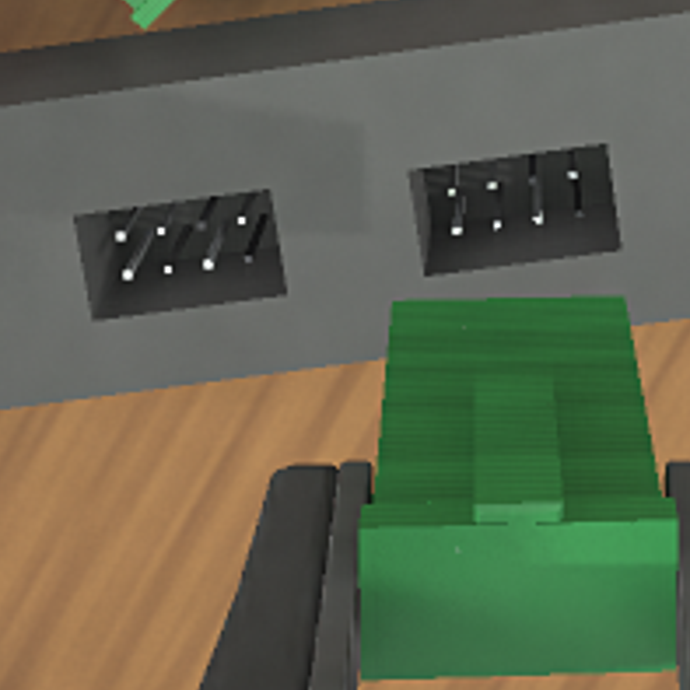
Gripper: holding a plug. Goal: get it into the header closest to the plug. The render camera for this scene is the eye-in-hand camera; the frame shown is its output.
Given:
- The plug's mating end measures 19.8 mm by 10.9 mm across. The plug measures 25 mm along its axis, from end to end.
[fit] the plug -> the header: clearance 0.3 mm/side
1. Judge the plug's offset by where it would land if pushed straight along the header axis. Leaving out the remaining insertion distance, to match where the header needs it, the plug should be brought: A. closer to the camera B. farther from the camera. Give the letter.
A
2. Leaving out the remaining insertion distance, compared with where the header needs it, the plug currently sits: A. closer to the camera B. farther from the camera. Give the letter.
B
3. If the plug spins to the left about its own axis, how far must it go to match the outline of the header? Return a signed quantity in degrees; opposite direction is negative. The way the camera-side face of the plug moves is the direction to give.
8
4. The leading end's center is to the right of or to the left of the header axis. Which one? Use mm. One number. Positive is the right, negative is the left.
0
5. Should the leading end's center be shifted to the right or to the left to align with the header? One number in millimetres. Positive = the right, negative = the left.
0
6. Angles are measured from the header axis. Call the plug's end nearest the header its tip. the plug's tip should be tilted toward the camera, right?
no
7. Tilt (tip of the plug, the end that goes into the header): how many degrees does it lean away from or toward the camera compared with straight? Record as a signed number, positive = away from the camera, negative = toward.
-3°
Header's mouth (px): (515, 210)
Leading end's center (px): (508, 354)
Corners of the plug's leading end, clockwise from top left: (392, 298), (624, 293), (623, 410), (393, 415)
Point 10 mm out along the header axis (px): (514, 264)
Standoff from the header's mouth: 21 mm
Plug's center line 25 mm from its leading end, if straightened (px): (503, 584)
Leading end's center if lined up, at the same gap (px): (512, 335)
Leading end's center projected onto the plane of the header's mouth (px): (511, 226)
